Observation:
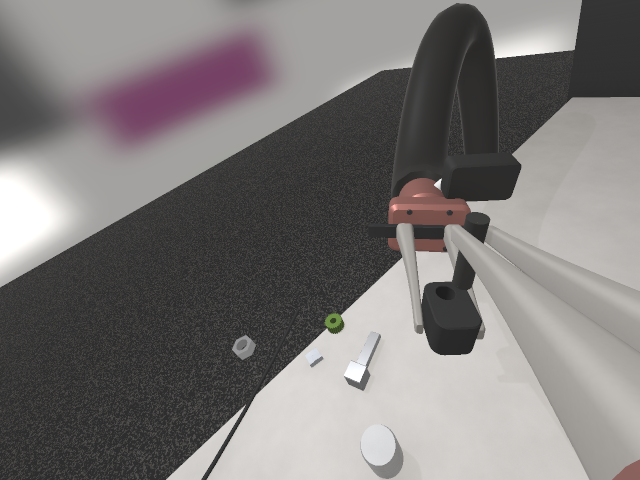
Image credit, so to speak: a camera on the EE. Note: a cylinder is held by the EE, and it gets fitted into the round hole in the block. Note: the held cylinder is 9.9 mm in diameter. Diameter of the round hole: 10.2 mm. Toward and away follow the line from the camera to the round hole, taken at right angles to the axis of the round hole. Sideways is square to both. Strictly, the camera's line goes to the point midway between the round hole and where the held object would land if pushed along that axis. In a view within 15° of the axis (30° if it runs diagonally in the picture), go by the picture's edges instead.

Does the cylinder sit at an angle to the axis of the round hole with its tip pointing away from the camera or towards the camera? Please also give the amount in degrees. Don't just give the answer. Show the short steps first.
Tip at [462, 282]
30 mm back along its center line: [473, 237]
If it were straight, that would be at [474, 236]
The difference has a component of 1.1 px towards the camera
At about 1.21 px/mm, that's 1.1 / 1.21 = 0.9 mm
Its rear end leans asin(0.9 / 30) = 2° that way, so its tip points away from the camera
Final answer: Away, 2°
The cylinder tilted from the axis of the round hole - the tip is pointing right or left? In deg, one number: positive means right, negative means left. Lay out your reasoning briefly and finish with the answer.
Tip at [462, 282]
30 mm back along its center line: [473, 237]
If it were straight, that would be at [474, 236]
The difference has a component of 1.1 px left
At about 2.39 px/mm, that's 1.1 / 2.39 = 0.5 mm
Its rear end leans asin(0.5 / 30) = 1° that way, so its tip points right
Final answer: 1
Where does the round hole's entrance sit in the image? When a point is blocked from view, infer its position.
[445, 292]
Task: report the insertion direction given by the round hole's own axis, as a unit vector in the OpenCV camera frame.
[0.06, 0.82, 0.57]
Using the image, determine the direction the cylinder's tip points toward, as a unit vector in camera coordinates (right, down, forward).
[0.09, 0.81, 0.59]
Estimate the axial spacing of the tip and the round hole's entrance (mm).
10.6 mm
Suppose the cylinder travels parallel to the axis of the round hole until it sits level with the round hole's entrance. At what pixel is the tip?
[458, 296]
